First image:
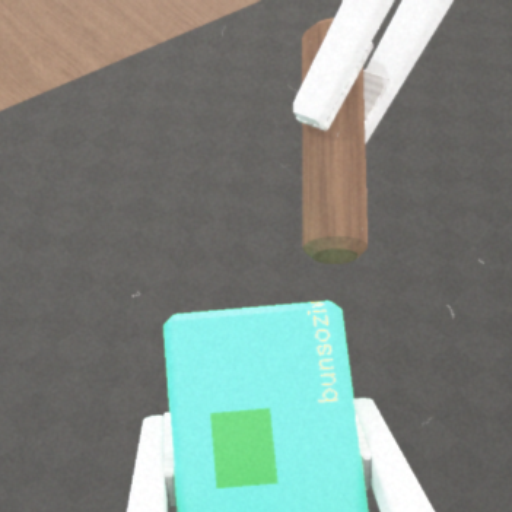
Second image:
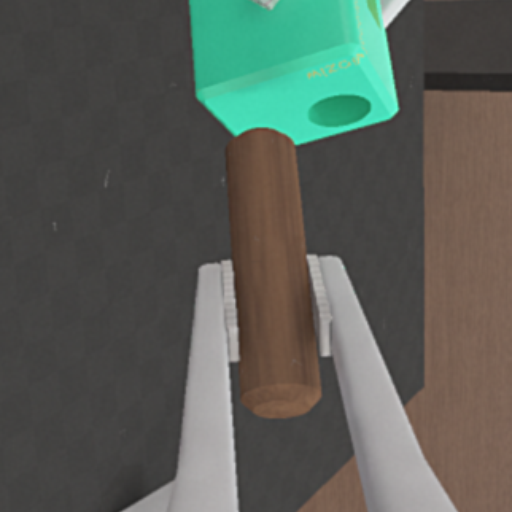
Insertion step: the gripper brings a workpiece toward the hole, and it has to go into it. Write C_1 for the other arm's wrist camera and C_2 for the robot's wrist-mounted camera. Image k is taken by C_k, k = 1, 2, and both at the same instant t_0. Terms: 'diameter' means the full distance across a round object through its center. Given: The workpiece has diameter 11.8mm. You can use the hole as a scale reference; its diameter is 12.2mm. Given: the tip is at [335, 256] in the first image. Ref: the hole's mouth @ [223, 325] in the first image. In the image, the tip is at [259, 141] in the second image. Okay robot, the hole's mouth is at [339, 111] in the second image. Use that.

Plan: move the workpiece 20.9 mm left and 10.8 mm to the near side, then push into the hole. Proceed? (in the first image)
No. Swing the workpiece's back end 6° left, pivoting on its tip. Then make that move, and guide it straight in.
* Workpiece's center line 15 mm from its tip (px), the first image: [334, 181]
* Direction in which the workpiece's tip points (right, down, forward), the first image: [-0.02, 0.97, -0.24]
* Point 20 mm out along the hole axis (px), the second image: [352, 206]
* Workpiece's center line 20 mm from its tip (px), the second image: [268, 245]
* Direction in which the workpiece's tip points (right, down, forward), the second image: [-0.04, -0.87, 0.49]
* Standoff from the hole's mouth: 13.9 mm
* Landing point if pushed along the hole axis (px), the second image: [252, 71]
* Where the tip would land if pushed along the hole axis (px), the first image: [344, 329]
